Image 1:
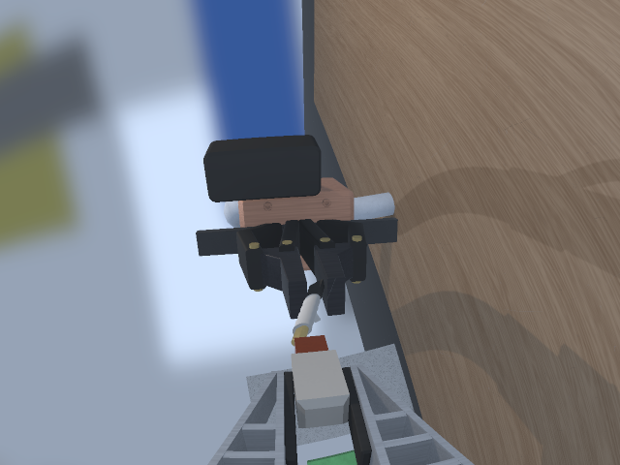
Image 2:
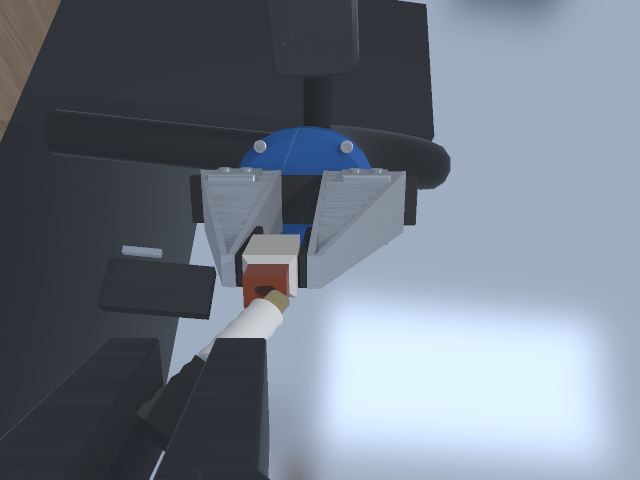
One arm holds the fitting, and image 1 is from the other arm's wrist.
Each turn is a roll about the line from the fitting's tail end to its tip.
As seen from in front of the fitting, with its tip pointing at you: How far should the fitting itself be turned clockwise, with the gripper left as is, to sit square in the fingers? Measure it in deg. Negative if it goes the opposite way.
31
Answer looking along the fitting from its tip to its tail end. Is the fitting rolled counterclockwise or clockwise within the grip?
counterclockwise
